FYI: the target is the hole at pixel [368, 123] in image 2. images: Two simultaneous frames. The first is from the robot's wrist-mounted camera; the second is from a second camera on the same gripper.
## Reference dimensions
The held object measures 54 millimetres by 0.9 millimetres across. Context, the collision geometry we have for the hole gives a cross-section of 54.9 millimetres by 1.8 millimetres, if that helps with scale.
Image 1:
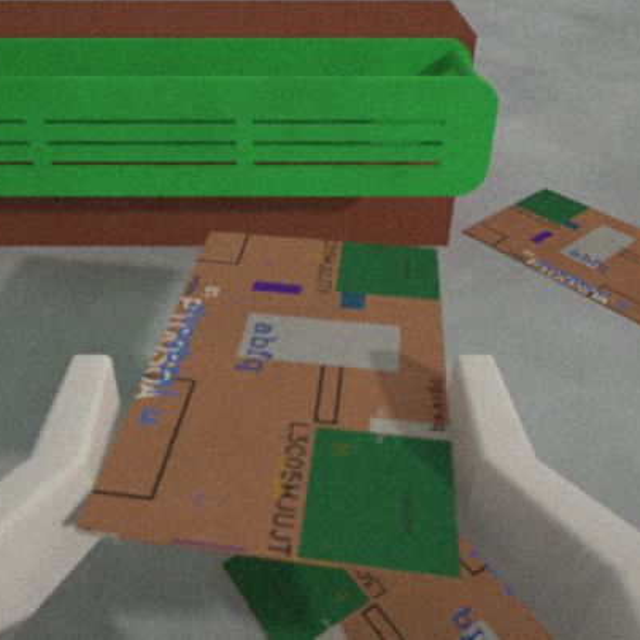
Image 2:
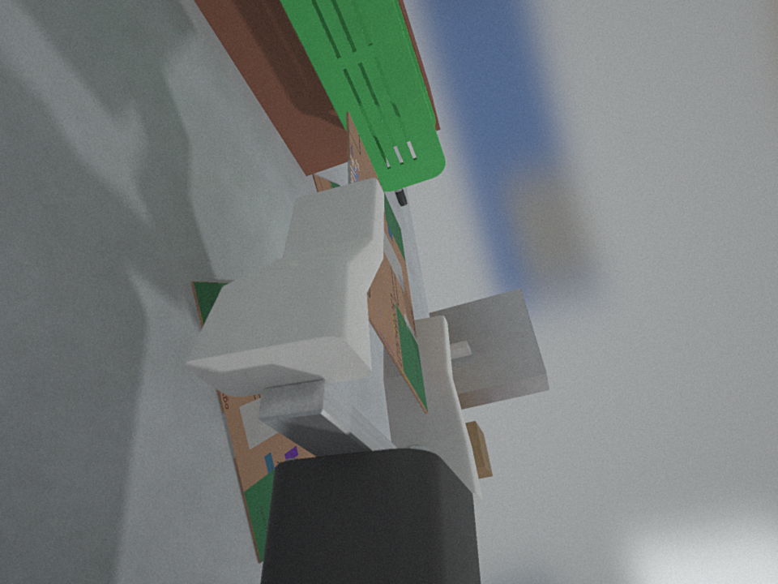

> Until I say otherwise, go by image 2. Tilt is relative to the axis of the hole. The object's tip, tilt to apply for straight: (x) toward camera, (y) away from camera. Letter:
x

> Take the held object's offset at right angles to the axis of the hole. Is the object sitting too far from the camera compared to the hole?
No
